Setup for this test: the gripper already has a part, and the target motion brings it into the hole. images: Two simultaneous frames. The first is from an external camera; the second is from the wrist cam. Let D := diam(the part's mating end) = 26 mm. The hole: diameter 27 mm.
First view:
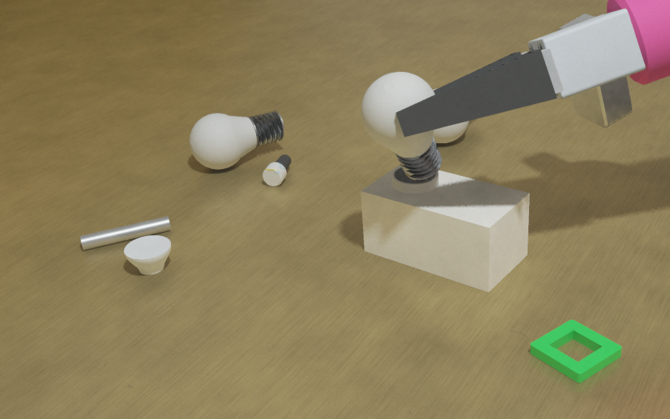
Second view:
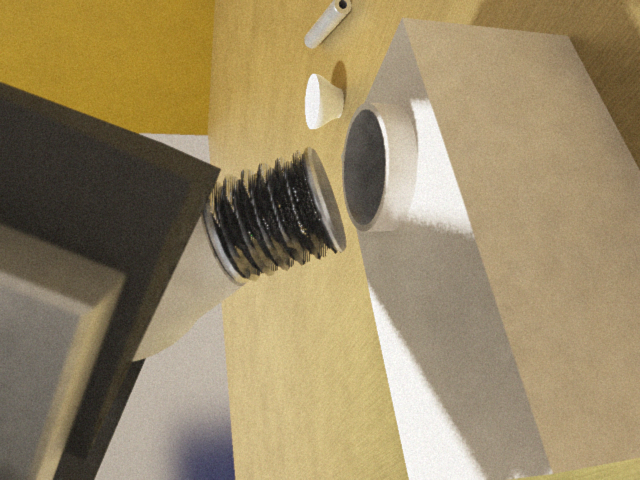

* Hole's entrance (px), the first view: (415, 173)
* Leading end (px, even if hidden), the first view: (422, 164)
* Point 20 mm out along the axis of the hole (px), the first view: (414, 145)
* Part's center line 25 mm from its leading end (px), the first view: (412, 141)
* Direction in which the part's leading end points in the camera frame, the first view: [0.33, 0.54, 0.78]
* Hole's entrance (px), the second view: (362, 168)
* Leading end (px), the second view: (329, 198)
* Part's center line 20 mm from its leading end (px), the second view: (249, 225)
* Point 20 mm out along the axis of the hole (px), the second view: (279, 166)
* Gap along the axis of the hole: 0.0088 m
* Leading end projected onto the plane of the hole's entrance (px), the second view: (366, 198)
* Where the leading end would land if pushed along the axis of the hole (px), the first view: (423, 177)
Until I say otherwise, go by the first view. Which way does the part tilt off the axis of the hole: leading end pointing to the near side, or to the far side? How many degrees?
Far side, 27 degrees
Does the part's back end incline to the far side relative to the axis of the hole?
No
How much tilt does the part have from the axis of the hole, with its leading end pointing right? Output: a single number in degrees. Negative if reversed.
13
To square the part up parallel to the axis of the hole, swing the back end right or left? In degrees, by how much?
Right, 13 degrees
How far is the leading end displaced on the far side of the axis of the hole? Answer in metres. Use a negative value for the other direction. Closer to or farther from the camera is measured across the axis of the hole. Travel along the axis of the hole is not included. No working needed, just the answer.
-0.0056
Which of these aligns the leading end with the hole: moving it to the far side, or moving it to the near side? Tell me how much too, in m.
Far side, 0.0056 m
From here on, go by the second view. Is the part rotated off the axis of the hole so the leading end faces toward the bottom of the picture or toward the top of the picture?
Up
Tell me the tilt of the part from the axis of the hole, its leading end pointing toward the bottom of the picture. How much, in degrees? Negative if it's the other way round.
-19
